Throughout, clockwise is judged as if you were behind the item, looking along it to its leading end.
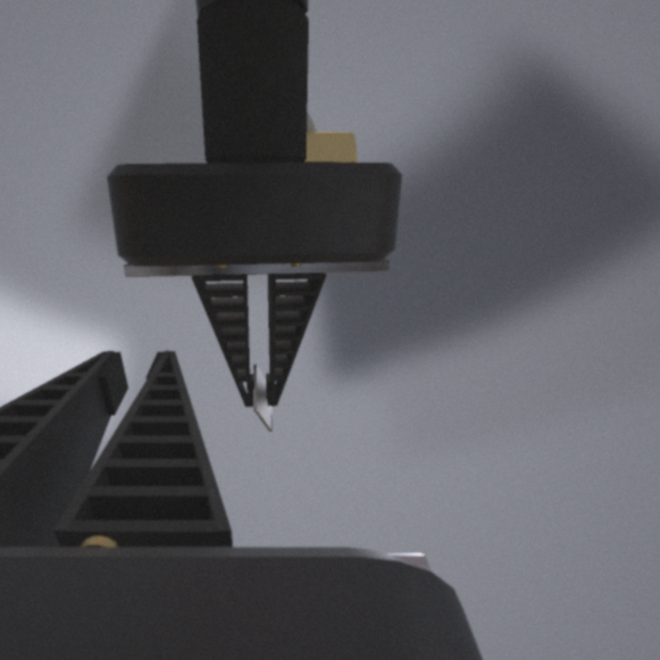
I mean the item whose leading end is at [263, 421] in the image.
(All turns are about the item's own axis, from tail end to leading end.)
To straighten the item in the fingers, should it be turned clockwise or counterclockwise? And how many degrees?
22 degrees counterclockwise
